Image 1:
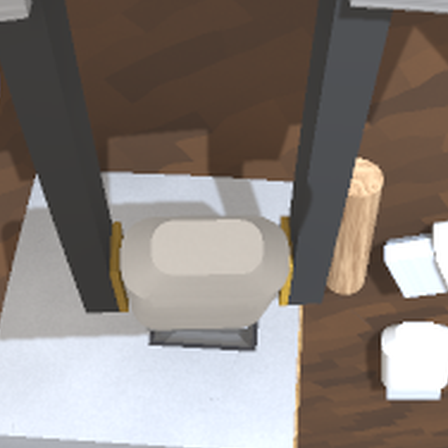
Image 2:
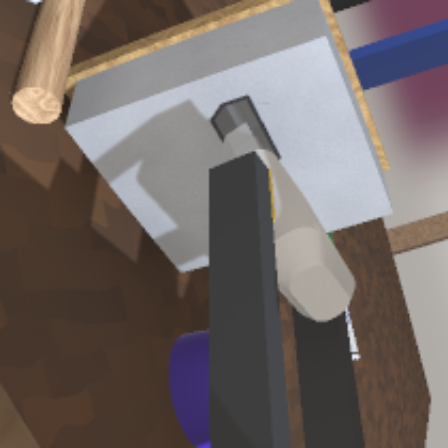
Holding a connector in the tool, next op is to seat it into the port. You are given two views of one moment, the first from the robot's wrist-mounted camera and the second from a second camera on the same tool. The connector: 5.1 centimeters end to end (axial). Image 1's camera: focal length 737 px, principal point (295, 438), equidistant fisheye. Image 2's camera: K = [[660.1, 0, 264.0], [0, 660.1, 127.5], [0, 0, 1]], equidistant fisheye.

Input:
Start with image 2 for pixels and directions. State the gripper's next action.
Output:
Tilt the connector's rear end 14.1° left and 11.4° away from the camera, pivoting on its leading end. Twist it 6.7° clockwise, as seen from its rear end. Shift the connector 1.3 mm left and 1.0 mm toward the camera. Then slide it straight in.
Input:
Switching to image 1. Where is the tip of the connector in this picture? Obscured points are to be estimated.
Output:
(196, 308)
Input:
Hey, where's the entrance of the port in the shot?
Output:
(204, 323)
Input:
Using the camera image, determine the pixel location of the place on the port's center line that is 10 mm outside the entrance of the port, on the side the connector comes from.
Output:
(203, 302)
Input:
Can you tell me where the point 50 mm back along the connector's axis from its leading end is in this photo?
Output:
(207, 247)
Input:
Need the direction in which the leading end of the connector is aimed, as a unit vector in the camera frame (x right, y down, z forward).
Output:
[-0.16, 0.01, 0.99]
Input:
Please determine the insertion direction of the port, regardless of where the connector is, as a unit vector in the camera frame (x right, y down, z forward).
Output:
[-0.08, 0.31, 0.95]
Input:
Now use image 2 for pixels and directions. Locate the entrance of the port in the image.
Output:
(243, 135)
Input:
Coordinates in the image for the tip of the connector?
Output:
(250, 161)
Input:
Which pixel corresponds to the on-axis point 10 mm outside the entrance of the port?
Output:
(245, 161)
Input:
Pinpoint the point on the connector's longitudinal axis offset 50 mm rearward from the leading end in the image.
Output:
(319, 292)
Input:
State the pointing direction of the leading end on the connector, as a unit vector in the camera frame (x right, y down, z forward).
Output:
[-0.29, -0.48, 0.83]
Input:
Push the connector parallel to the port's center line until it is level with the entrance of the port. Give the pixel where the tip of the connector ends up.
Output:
(249, 137)
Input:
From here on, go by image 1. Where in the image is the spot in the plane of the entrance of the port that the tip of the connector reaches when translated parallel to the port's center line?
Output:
(197, 326)
